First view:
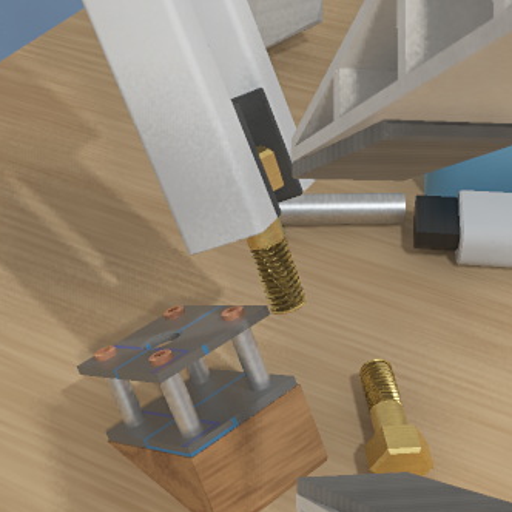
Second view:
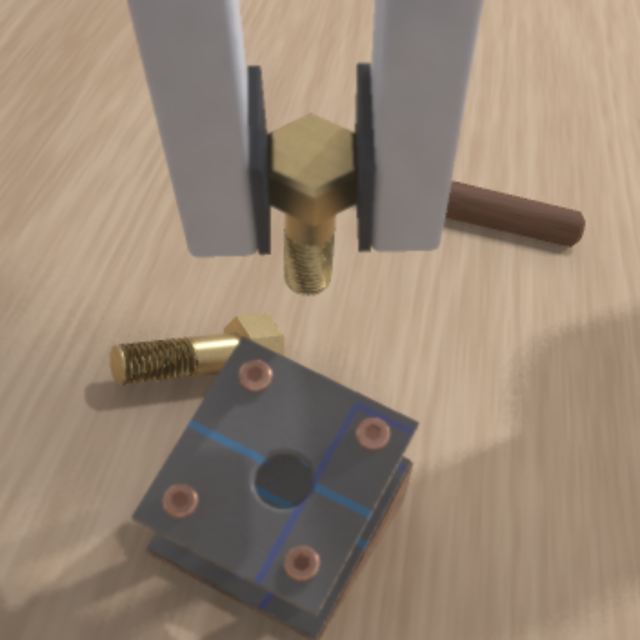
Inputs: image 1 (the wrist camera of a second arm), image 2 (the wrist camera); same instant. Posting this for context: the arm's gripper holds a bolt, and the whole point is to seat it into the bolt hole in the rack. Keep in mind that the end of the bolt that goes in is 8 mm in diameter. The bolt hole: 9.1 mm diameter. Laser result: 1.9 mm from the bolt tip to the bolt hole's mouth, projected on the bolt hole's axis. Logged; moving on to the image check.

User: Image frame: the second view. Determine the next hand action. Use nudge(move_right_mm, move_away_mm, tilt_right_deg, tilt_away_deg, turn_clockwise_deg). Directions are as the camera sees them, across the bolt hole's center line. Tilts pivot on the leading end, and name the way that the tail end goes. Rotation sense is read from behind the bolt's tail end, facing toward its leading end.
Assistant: nudge(-4.9, -34.3, -2, -3, 0)
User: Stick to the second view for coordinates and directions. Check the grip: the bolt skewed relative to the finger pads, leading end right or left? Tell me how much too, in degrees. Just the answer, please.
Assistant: left, 3°
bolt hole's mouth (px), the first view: x=160, y=339
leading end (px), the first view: x=289, y=306
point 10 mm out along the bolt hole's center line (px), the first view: x=144, y=299
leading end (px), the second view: x=307, y=276
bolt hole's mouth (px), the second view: x=283, y=479
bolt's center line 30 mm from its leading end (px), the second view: x=312, y=163
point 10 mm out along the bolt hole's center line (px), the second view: x=281, y=457
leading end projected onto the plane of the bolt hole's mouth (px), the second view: x=307, y=281
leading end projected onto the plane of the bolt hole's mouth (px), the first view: x=292, y=315
